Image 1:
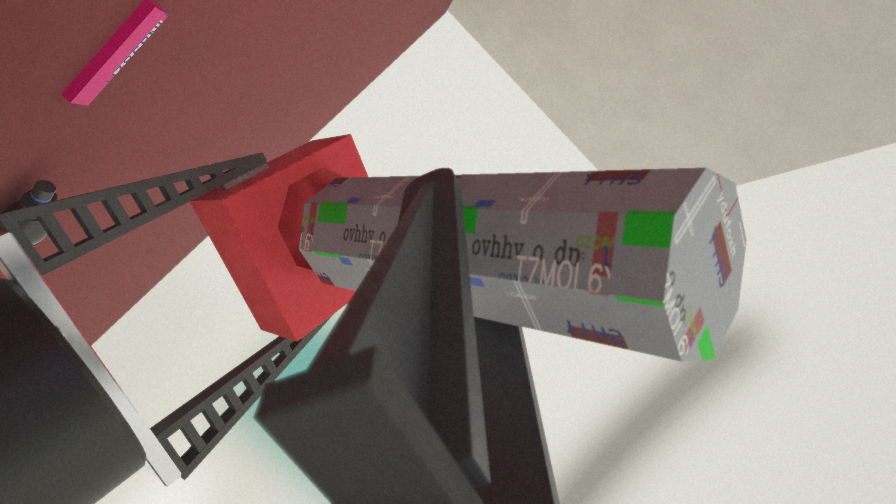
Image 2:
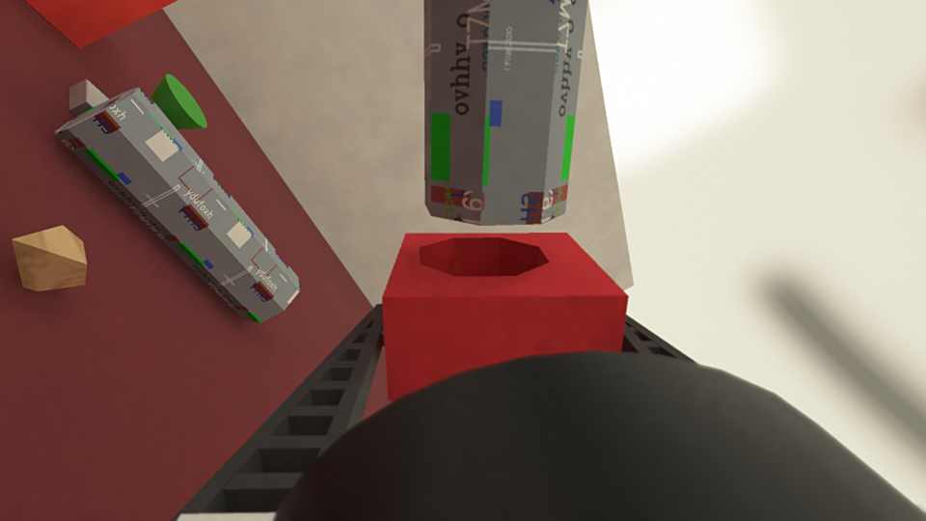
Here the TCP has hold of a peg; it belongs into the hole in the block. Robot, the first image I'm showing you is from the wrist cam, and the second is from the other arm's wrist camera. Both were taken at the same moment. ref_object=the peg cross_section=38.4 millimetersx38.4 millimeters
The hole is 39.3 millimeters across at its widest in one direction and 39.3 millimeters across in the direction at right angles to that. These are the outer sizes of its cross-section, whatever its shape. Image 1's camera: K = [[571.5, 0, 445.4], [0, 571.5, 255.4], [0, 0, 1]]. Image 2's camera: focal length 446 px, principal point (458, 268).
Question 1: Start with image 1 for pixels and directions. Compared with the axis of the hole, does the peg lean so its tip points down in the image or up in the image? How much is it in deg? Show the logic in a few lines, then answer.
Tip at (347, 233)
50 mm back along its center line: (440, 242)
If it were straight, that would be at (440, 237)
The difference has a component of 4.2 px down in the image
At about 3.25 px/mm, that's 4.2 / 3.25 = 1.3 mm
Its back end leans asin(1.3 / 50) = 1° that way, so its tip points up in the image
So: up, 1°
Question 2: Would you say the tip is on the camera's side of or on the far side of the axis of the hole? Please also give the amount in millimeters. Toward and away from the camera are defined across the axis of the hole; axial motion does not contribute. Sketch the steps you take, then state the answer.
Image 1: tip at (347, 233), hole at (327, 222)
Image 2: tip at (492, 208), hole at (481, 254)
Let g be the gap along the axis, d the offset away from image 1's camera, and s the offset downward in image 1
s ≈ 3.9 mm
In image 1 it looks 7.3 mm out along the axis: 0.54 g + 0.84 d - 0.01 s = 7.3
In image 2 it looks 13.5 mm out along the axis: 0.95 g + 0.27 d - 0.13 s = 13.5
Solving: g = 15.0 mm, d = -0.9 mm
So: camera's side, 0.9 mm
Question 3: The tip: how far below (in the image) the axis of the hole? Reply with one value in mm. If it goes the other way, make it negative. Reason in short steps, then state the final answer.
Tip at (347, 233), hole at (327, 222)
Gap along the axis ≈ 14.9 mm
Pushed straight in, it lands at (325, 232)
Its miss has a component of 10.1 px down in the image
Scale that way ≈ 2.57 px/mm
Offset = 10.1 / 2.57 = 3.9 mm
So: +3.9
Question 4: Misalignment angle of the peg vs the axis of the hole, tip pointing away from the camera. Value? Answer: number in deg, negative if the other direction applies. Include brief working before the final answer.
If it were straight, the peg would be seen about 34° from end-on
It's seen about 34° from end-on
Its back end leans 34 - 34 = 0°
So: 0
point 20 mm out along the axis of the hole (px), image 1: (357, 222)
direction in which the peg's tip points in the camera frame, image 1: [-0.69, -0.08, 0.72]
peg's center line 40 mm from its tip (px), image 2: (500, 58)
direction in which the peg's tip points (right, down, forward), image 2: [-0.02, 0.94, 0.35]
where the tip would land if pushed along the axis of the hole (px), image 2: (491, 256)
